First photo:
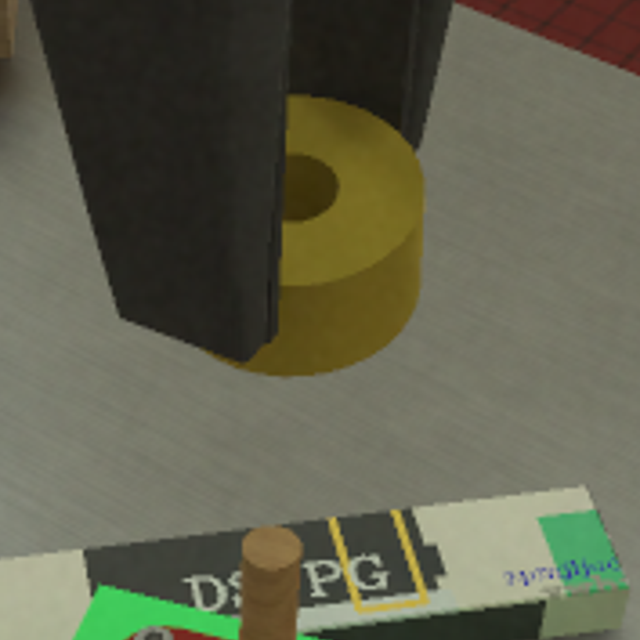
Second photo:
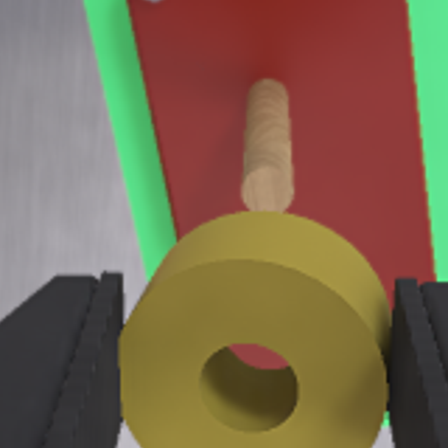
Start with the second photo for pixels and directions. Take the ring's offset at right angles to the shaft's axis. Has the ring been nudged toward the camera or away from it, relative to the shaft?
Away from it

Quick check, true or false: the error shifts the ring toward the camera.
False

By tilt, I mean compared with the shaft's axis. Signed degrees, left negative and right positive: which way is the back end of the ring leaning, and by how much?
-7.6°

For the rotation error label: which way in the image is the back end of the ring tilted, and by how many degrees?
Left, 7.6°

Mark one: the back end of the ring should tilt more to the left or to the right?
right
